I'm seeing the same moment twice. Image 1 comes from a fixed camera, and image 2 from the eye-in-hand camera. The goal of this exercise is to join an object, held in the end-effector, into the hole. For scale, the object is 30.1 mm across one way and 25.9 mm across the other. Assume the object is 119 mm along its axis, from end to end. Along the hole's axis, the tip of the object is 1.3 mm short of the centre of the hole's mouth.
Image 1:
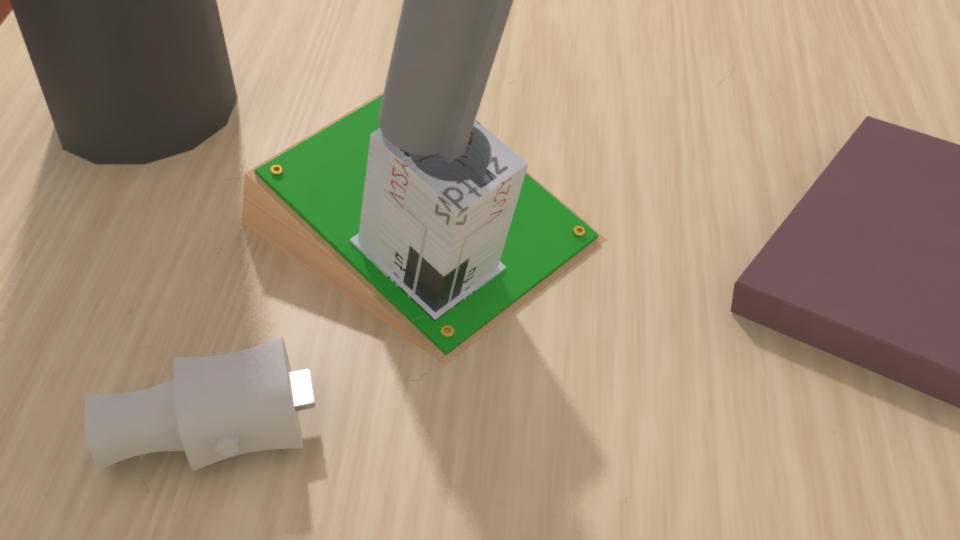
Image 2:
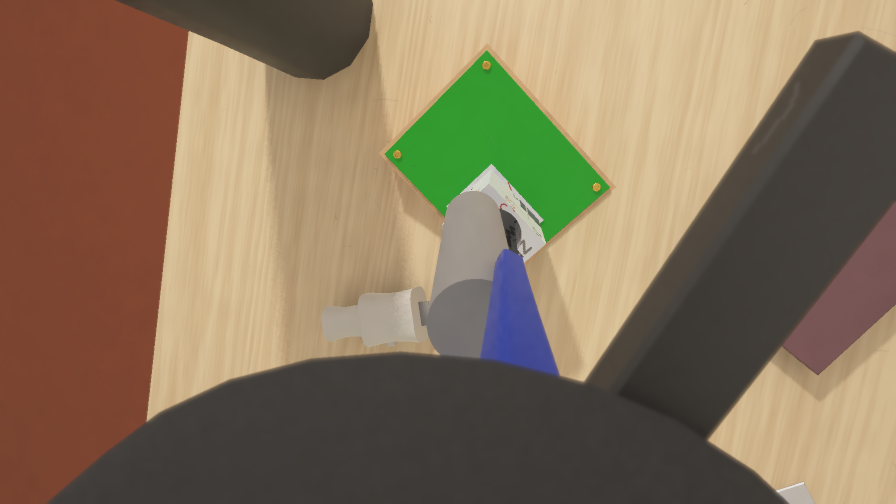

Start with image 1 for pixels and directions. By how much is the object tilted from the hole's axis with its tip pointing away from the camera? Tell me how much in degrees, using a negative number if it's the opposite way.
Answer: 1.4

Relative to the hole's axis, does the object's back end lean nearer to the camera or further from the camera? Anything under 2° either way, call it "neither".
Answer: neither

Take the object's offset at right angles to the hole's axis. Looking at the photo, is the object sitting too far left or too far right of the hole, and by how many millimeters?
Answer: Too far left, 11 mm

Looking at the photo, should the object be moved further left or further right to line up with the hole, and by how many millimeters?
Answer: Further right, 11 mm

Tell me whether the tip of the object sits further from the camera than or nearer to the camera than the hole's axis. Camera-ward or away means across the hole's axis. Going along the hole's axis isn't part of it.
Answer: further

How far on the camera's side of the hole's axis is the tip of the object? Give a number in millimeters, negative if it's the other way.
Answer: -7
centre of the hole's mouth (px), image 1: (449, 148)
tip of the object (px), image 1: (419, 123)
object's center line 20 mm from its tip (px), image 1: (430, 79)
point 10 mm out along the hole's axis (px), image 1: (454, 127)
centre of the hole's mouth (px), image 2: (493, 235)
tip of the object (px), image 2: (472, 218)
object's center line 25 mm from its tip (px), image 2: (473, 232)
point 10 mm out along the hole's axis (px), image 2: (493, 240)
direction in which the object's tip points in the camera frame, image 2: [0.03, -0.30, 0.95]
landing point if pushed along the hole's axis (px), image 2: (473, 217)
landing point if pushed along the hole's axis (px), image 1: (419, 125)
